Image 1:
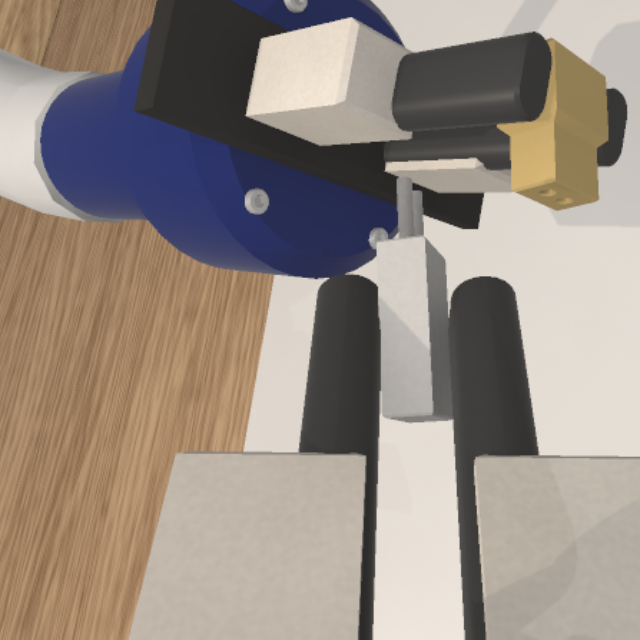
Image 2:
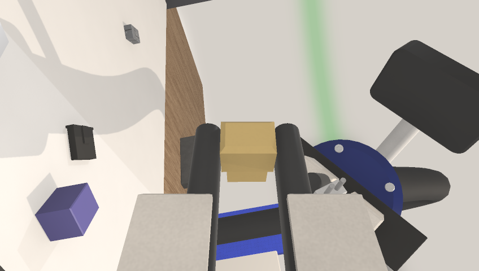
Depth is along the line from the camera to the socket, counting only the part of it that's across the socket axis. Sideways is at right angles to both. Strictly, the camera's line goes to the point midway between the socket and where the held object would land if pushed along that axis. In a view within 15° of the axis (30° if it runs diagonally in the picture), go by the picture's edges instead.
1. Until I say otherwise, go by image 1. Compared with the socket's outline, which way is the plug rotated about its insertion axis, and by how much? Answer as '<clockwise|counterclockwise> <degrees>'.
clockwise 27

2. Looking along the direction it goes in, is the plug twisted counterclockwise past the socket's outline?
No.

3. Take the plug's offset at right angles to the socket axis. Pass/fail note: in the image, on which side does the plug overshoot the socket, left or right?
Left

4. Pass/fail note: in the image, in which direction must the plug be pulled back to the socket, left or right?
Right

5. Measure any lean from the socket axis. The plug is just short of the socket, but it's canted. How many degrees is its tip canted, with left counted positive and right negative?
+3°

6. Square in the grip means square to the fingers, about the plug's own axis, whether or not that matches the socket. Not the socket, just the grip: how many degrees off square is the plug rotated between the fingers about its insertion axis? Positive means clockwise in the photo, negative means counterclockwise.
-17°

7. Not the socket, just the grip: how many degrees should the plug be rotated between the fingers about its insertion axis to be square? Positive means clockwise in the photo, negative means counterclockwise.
17°

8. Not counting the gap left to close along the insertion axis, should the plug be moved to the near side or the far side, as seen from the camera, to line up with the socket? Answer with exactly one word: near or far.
far
